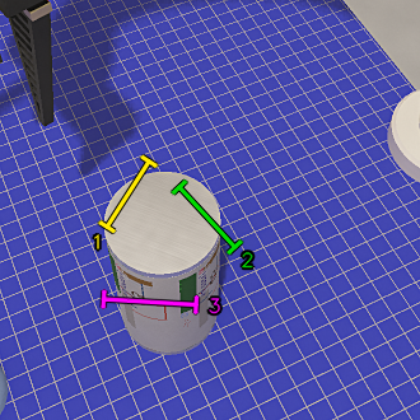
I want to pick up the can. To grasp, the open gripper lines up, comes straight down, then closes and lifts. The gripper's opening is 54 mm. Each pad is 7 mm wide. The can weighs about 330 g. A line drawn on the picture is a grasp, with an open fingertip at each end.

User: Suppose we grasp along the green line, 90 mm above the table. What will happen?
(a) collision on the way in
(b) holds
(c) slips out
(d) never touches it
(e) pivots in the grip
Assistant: c
